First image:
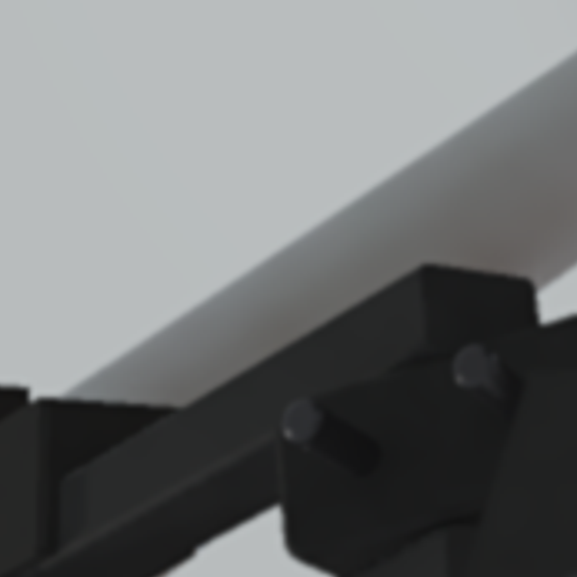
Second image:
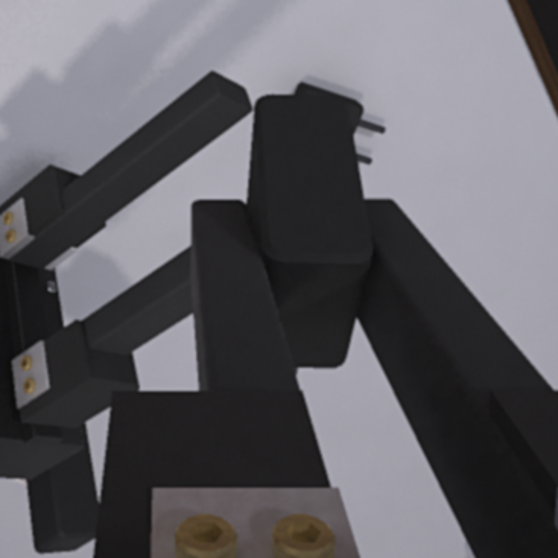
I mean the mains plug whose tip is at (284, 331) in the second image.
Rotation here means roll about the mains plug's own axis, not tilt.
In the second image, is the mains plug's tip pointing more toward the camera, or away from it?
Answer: away
